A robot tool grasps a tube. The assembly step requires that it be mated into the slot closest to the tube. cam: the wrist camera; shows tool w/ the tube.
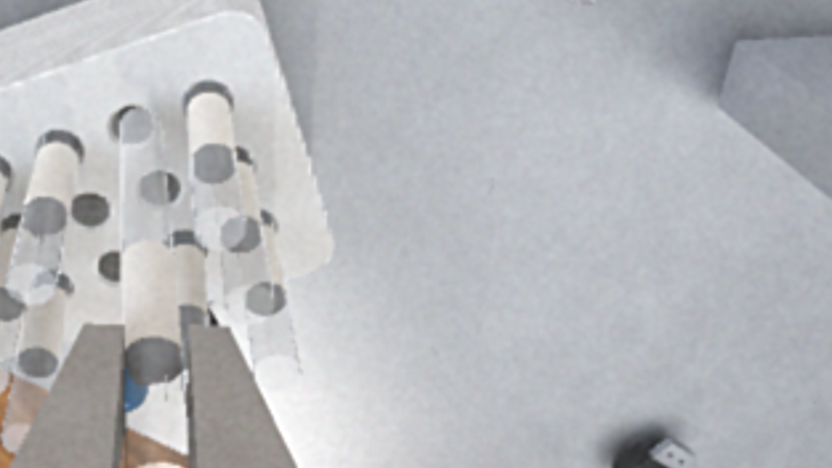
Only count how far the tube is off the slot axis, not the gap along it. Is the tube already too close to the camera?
Yes
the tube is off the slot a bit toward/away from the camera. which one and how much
toward, 4 mm
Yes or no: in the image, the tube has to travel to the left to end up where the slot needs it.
Yes
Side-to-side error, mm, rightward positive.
2 mm
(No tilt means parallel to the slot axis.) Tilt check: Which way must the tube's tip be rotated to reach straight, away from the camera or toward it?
The tip must be rotated 4.7° away from the camera.
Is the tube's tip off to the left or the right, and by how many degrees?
The left, 3.2°
